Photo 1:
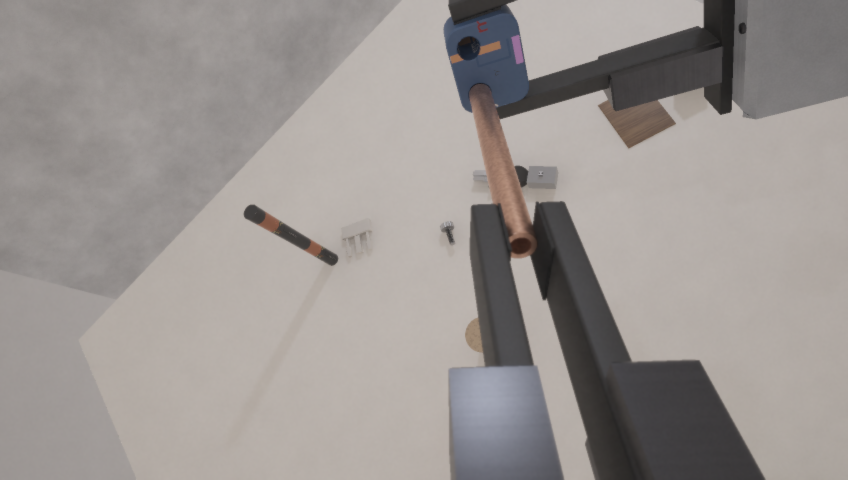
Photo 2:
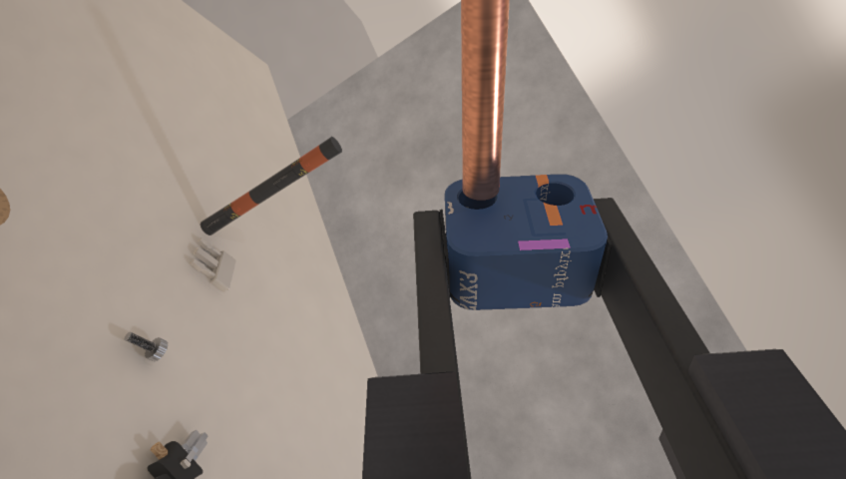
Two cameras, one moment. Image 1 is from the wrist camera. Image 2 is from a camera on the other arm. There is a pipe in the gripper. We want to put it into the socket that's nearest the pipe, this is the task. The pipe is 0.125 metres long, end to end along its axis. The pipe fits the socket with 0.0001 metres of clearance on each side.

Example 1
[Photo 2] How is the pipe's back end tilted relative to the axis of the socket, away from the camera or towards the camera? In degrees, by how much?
0°
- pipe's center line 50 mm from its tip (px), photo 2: (484, 23)
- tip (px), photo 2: (480, 188)
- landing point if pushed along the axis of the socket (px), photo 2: (480, 196)
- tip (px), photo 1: (480, 94)
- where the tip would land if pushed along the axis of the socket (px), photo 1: (479, 92)
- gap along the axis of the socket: 2.9 mm
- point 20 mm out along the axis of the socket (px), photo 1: (484, 110)

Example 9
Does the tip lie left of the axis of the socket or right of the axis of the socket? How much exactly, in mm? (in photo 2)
right, 1.2 mm

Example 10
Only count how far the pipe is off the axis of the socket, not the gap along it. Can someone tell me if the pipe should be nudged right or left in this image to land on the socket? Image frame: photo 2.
It should be nudged left.
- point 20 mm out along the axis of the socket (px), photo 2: (478, 141)
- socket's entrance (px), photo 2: (476, 196)
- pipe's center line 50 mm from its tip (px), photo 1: (491, 139)
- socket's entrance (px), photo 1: (480, 94)

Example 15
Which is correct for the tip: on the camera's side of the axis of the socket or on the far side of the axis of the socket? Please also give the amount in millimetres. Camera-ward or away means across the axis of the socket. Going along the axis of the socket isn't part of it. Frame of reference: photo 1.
camera's side, 1.2 mm
